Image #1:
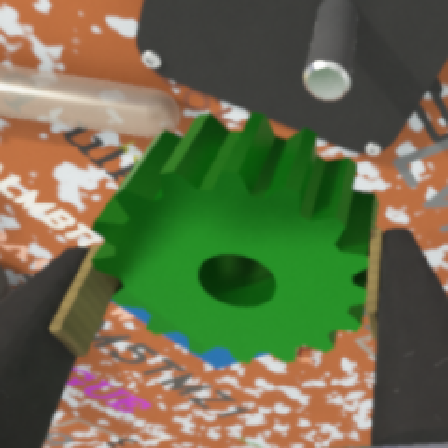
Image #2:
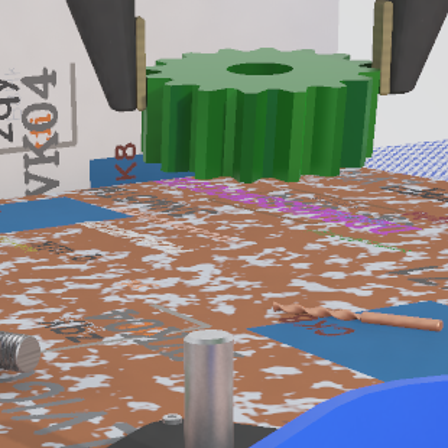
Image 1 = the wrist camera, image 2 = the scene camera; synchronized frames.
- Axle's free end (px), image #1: (326, 83)
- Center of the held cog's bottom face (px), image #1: (261, 218)
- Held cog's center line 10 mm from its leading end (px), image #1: (248, 251)
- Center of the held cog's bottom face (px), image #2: (254, 153)
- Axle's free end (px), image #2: (208, 334)
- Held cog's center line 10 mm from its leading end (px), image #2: (257, 107)
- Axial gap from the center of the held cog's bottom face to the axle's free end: 38.5 mm
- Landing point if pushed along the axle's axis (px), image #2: (252, 325)
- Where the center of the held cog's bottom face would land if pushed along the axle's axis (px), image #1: (288, 106)
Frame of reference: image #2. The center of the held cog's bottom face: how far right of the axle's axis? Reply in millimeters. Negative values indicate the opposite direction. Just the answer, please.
9.8
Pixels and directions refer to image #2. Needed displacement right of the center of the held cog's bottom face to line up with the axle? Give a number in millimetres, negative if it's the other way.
-9.8
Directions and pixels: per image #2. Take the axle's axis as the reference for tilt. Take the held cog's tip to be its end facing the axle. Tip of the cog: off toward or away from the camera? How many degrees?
Away, 7°
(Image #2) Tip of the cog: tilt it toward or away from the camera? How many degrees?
Toward, 7°
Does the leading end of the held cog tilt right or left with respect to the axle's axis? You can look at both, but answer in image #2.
Left
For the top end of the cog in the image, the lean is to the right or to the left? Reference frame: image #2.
right
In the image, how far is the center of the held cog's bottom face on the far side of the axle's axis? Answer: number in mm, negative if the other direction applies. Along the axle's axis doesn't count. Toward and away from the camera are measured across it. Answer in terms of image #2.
7.5
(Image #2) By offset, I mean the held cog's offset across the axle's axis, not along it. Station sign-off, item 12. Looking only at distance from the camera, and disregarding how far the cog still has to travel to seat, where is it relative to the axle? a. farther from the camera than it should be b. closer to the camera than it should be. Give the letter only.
a
